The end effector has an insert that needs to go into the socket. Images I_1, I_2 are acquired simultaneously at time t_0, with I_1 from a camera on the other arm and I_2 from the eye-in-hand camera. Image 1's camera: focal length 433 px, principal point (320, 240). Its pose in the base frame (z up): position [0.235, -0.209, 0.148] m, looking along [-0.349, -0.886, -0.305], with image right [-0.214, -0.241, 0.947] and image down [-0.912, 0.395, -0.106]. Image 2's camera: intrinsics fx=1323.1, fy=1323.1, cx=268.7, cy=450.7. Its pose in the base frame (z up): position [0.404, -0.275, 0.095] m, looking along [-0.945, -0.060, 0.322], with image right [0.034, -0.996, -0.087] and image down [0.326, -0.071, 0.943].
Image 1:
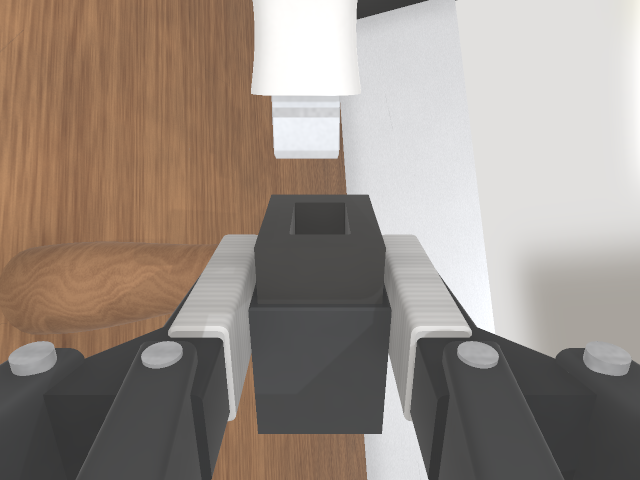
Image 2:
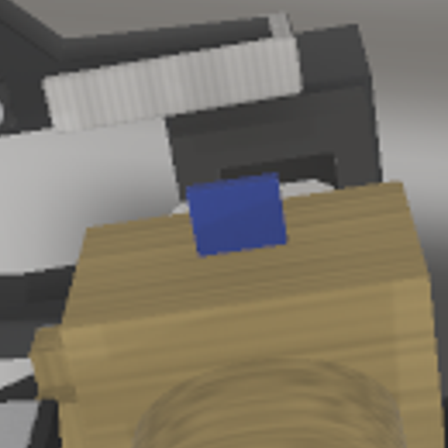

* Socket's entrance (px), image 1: (319, 217)
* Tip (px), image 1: (307, 148)
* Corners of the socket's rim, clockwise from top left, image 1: (294, 202), (345, 202), (350, 234), (289, 234)
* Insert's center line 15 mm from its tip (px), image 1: (306, 56)
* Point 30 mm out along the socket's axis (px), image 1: (319, 49)
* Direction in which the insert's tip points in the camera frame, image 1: [0.00, 0.91, 0.41]
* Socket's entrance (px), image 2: (279, 196)
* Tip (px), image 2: (260, 222)
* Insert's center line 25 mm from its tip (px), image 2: (262, 301)
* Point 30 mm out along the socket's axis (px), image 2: (284, 283)
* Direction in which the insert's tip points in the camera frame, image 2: [-0.02, -0.53, 0.85]
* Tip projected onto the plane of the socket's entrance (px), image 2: (259, 185)
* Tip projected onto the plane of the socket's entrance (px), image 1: (308, 221)

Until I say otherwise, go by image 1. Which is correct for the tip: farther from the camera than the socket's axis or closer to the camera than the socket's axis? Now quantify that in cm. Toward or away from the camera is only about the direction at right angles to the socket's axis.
0.3 cm closer

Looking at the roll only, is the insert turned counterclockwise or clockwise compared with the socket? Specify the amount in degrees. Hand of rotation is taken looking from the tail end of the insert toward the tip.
0°

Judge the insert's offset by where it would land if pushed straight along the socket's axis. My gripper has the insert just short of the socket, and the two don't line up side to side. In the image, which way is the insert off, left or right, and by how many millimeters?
Left, 2 mm

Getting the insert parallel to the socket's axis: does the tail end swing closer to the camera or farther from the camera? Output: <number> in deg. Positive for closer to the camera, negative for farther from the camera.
0
